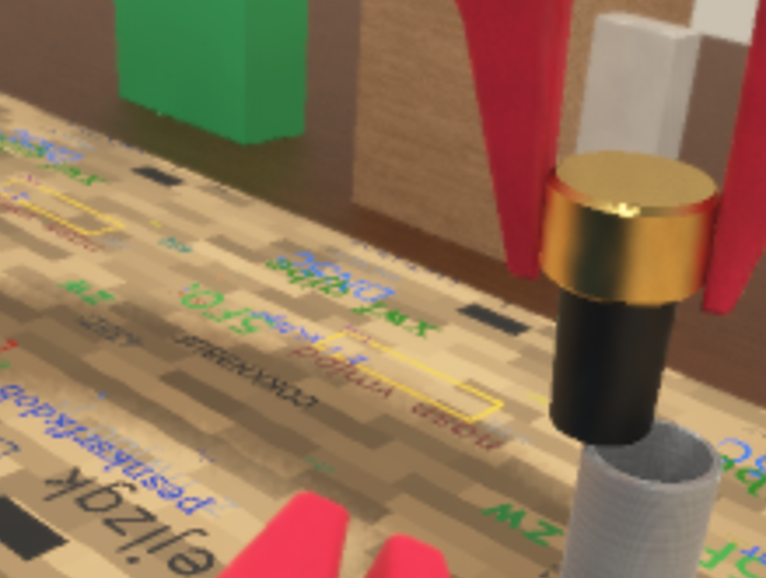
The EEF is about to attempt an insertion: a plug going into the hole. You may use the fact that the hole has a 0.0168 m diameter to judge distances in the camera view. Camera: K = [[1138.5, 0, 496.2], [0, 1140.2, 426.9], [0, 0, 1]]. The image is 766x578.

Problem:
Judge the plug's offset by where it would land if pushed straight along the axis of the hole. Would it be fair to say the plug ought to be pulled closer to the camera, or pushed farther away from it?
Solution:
pulled

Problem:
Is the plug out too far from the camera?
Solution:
Yes

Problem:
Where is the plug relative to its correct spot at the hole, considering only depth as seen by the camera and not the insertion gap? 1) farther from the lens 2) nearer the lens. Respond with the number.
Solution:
1

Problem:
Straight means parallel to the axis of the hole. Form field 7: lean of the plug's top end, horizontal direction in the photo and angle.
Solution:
Left, 1.7°

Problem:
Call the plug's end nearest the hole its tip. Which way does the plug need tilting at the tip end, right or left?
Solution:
Left

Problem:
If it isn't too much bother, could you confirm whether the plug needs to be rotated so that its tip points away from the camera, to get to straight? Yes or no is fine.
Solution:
No

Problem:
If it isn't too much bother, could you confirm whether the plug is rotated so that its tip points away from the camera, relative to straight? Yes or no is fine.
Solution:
Yes

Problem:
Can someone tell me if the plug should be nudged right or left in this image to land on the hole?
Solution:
It should be nudged right.
